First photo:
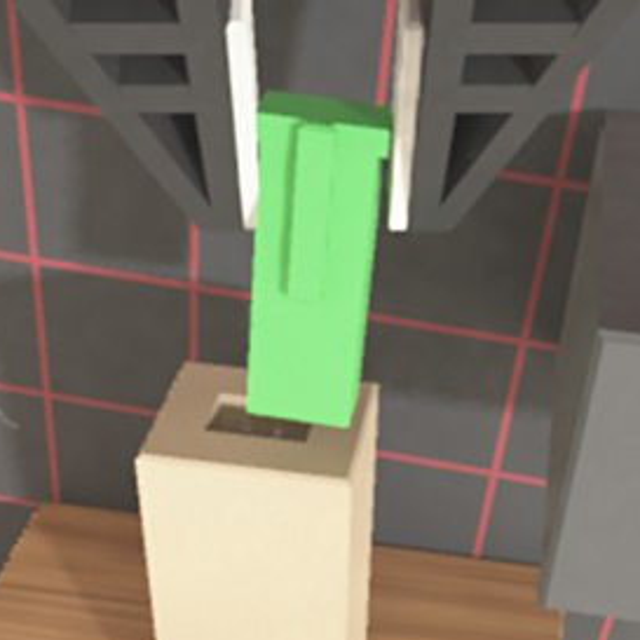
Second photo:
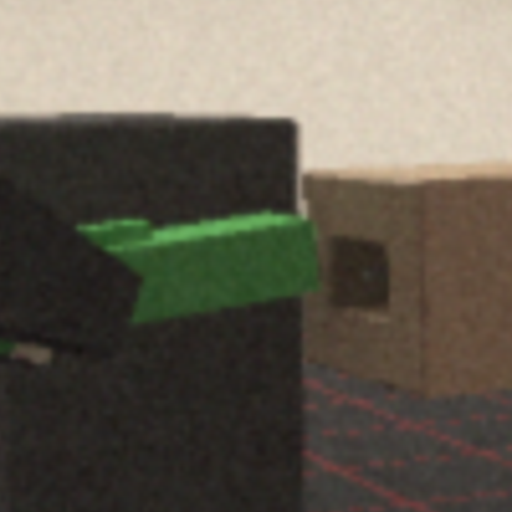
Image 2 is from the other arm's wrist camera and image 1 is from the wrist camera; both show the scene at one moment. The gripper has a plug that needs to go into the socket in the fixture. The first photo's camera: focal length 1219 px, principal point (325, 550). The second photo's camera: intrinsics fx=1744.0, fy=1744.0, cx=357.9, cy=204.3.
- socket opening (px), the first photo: (261, 417)
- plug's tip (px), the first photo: (303, 406)
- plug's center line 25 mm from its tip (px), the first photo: (325, 125)
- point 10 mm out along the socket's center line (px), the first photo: (259, 324)
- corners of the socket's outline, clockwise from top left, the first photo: (219, 393), (318, 404), (306, 442), (203, 430)
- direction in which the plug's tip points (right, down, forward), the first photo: [-0.08, 0.80, 0.60]
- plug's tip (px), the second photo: (295, 250)
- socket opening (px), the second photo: (357, 277)
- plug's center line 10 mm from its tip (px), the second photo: (176, 270)
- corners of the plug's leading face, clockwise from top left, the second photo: (270, 212), (315, 218), (323, 289), (277, 279)
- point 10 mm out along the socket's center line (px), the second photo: (239, 286)
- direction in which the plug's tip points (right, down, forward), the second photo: [0.90, -0.14, 0.42]
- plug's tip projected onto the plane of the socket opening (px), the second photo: (332, 248)
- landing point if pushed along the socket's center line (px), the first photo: (303, 435)

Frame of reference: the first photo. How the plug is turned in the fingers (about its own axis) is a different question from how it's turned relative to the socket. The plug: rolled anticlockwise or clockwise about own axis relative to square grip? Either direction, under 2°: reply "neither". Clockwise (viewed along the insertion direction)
clockwise

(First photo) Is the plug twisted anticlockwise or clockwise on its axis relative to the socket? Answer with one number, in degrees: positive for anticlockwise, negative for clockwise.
1

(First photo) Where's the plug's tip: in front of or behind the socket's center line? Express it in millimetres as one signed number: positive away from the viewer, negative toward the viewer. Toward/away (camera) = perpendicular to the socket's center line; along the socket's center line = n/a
-3

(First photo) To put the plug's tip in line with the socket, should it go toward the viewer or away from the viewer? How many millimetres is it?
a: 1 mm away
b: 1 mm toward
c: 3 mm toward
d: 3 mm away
d

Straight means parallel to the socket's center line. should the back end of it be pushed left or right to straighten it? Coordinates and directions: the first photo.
left

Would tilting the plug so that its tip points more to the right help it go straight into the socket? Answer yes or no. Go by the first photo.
yes

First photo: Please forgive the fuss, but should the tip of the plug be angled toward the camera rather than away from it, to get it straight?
No

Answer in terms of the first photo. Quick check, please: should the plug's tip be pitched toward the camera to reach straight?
No

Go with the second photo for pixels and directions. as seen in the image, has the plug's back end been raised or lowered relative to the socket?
it's been lowered.

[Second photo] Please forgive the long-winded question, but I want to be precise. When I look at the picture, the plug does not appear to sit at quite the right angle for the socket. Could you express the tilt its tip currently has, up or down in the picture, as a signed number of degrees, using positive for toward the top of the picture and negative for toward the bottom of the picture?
+5°
